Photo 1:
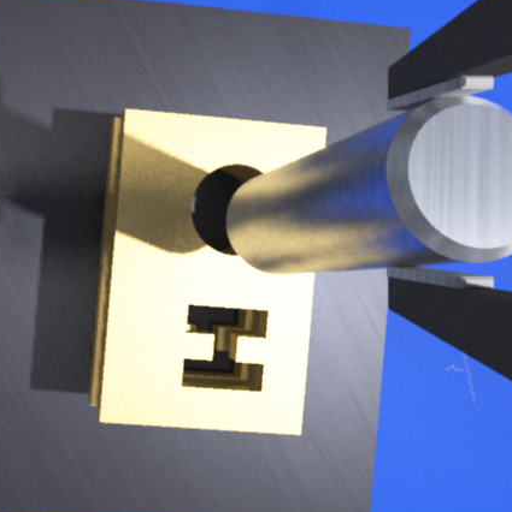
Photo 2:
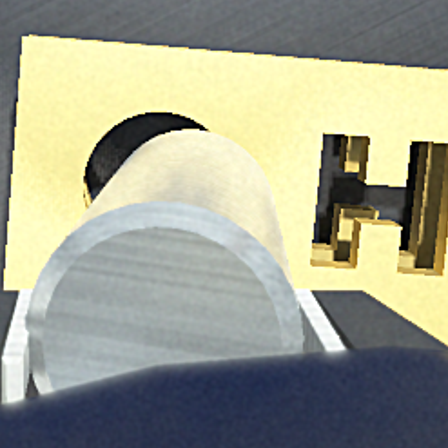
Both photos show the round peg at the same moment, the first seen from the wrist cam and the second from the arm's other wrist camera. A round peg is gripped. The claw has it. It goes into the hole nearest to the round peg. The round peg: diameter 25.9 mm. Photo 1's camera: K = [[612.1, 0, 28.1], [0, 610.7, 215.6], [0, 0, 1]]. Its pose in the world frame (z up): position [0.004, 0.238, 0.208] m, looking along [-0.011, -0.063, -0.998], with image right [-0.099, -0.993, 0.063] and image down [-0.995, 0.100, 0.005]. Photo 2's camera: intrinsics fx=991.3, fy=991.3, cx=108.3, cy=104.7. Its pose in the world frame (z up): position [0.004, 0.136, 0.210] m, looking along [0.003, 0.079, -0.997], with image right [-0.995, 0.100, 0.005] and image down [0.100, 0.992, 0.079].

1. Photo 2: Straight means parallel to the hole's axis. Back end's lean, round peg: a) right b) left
b
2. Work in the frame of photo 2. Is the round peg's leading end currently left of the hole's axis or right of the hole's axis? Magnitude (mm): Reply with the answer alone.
3.9 mm right
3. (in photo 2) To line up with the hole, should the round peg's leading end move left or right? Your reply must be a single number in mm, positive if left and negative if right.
3.9
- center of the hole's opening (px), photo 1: [236, 209]
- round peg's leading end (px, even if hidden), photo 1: [272, 224]
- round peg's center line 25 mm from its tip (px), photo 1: [325, 212]
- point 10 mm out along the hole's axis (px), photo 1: [251, 209]
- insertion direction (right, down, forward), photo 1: [-0.06, 0.00, 1.00]
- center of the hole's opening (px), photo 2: [158, 186]
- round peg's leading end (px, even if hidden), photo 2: [191, 209]
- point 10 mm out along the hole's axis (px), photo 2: [161, 196]
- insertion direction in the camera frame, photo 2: [0.00, -0.08, 1.00]
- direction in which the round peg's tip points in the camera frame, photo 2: [0.12, -0.08, 0.99]
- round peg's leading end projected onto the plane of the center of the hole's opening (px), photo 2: [180, 186]
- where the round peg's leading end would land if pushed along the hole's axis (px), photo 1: [236, 223]
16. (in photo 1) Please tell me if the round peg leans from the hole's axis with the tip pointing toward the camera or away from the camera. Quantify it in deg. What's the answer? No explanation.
0°
